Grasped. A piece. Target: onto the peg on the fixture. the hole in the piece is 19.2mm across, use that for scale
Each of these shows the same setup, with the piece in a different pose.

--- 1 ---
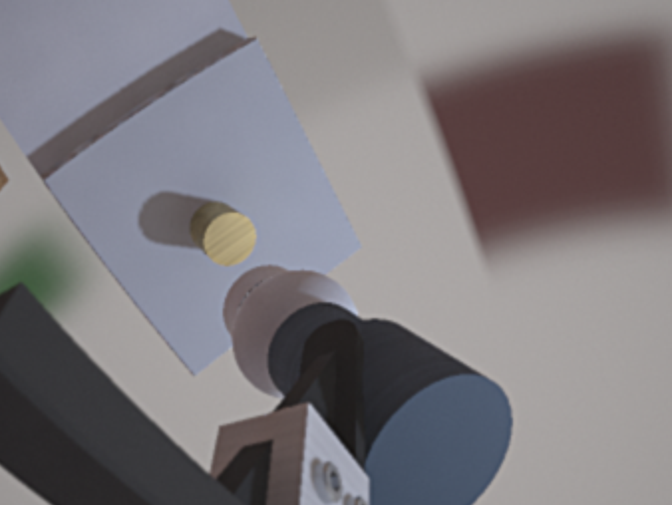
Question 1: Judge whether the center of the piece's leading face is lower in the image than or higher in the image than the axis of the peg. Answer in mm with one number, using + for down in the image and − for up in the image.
+3.7
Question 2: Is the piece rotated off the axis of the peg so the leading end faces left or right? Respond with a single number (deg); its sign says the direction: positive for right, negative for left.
+2.1
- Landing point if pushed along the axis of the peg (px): [209, 254]

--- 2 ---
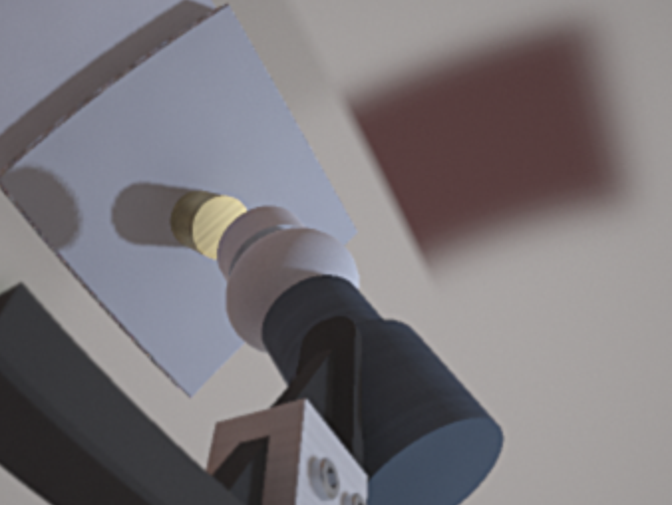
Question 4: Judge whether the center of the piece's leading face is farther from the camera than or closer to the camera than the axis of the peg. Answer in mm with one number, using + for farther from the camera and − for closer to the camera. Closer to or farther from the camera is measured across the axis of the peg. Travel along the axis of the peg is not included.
-1.2
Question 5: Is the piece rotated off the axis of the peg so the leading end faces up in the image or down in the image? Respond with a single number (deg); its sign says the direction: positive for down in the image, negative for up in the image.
-19.5
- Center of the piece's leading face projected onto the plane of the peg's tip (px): [217, 231]

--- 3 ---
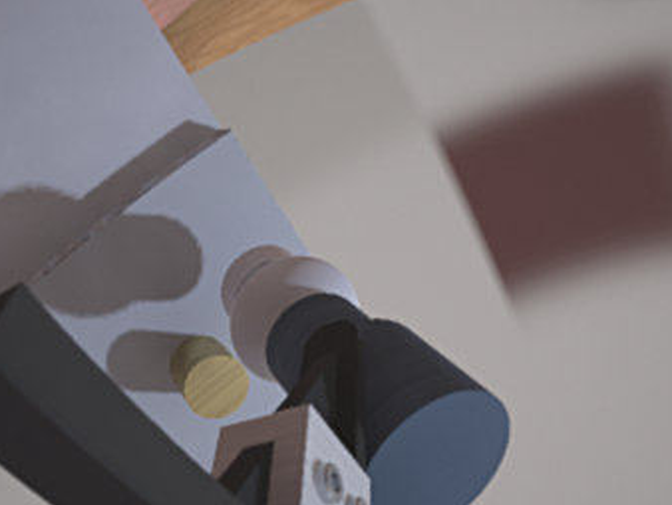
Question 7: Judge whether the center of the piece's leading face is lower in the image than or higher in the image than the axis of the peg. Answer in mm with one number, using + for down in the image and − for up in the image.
-26.6
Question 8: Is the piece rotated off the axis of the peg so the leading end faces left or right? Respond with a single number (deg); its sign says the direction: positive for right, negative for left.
+1.0
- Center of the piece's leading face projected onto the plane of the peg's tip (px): [258, 284]

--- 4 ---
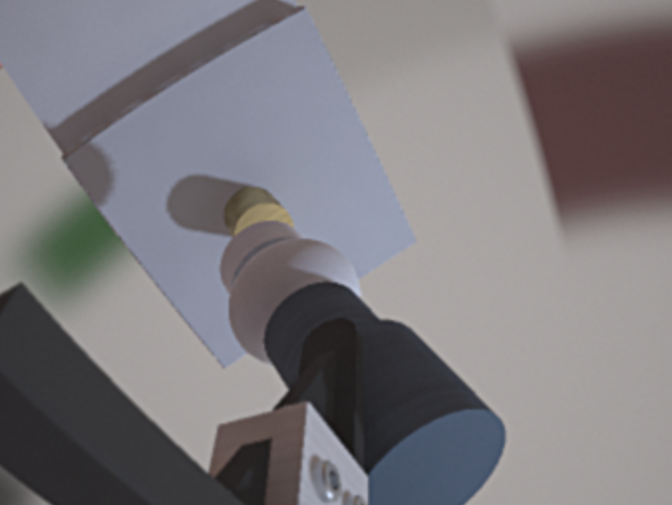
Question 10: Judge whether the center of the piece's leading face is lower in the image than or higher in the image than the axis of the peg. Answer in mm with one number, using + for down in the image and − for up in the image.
-4.0
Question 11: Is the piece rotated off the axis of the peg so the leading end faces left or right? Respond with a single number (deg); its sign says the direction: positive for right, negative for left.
-4.7
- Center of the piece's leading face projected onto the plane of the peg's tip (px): [239, 224]

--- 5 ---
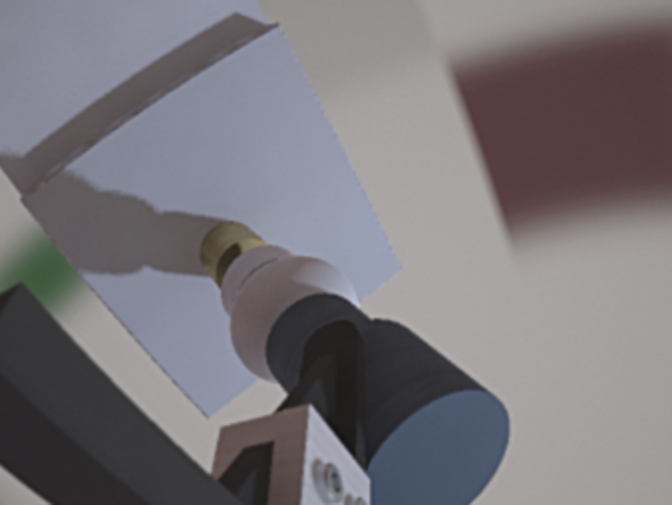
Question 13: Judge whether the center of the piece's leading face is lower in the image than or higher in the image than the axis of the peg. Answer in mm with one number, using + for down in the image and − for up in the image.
0.0
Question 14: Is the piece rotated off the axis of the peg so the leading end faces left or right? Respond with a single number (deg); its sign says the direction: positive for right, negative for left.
0.0
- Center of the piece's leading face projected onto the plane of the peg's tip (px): [247, 270]

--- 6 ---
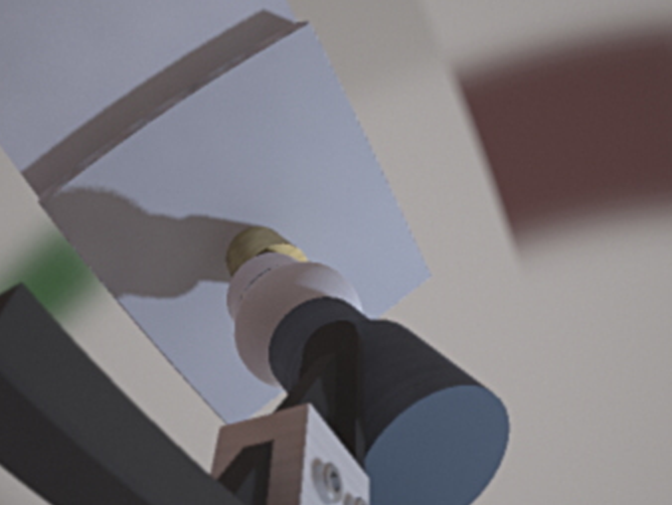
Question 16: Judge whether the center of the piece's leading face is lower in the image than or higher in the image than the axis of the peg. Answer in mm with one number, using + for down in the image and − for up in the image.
+3.0
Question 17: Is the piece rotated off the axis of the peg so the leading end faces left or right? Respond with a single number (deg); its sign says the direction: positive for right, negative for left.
+0.8
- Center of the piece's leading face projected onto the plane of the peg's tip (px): [265, 291]

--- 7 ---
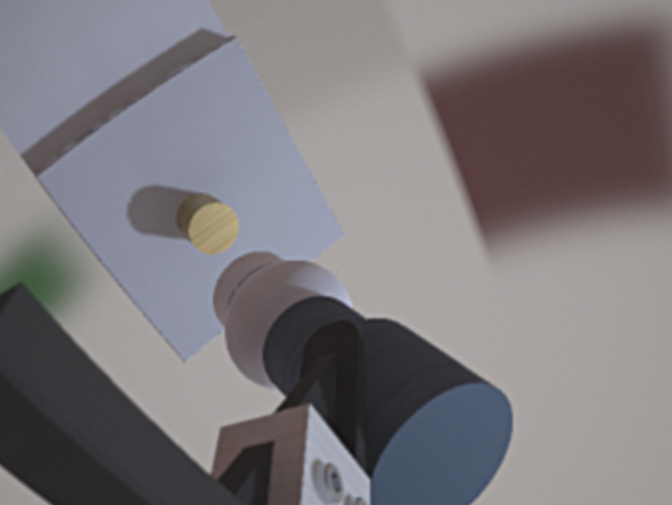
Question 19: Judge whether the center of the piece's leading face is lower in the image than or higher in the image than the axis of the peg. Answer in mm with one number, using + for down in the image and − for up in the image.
+0.4
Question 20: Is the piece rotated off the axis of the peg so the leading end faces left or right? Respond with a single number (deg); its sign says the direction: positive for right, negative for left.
0.0
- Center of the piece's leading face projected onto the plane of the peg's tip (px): [191, 234]

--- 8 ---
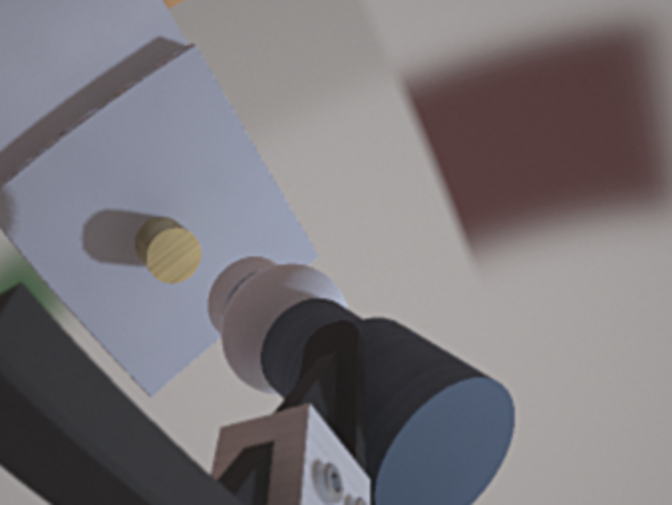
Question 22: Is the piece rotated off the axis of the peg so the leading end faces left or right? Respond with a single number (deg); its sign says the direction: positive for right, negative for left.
-0.2
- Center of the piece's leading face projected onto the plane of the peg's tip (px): [194, 252]
